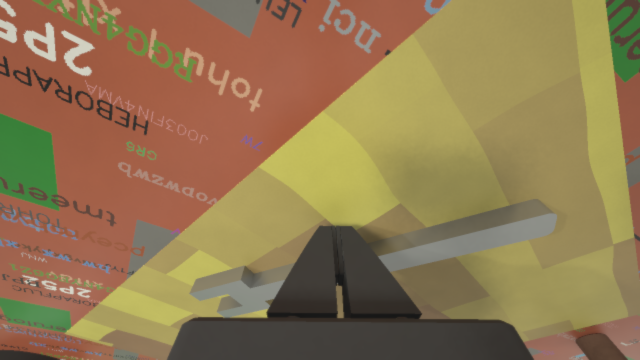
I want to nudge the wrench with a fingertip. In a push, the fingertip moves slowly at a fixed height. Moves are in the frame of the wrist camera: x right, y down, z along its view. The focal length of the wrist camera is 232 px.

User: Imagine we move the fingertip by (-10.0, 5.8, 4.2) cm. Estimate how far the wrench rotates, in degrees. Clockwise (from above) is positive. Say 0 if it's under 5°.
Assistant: -12
